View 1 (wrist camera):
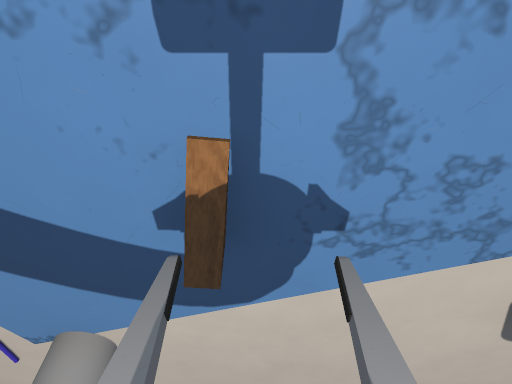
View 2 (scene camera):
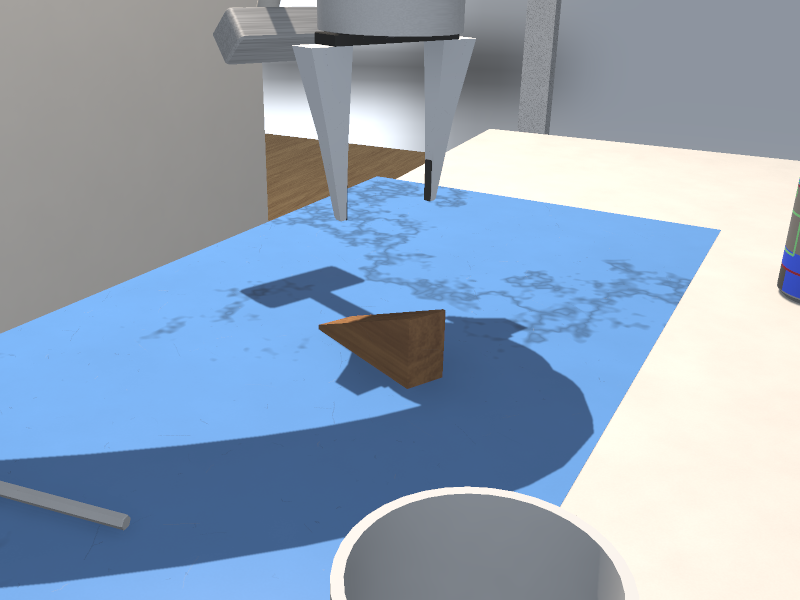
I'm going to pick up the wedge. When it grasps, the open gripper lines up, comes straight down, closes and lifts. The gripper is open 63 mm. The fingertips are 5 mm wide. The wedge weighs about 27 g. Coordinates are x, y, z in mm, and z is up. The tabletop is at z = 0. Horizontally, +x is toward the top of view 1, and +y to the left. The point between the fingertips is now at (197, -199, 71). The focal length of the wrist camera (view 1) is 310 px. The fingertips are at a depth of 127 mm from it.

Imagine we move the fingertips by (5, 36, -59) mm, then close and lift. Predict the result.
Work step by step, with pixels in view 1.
Open fingertips: (135, 162) and (250, 163)
Their height above the table: 12 mm
Way in: clear.
Between the pads: nothing. They close 4 mm short of it.
Answer: The fingers miss it, and close on air.

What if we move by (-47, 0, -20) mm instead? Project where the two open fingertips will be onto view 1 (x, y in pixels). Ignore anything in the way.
(201, 280) and (314, 281)

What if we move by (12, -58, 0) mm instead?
(326, 241) and (491, 242)

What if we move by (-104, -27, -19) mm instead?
(251, 329) and (344, 330)
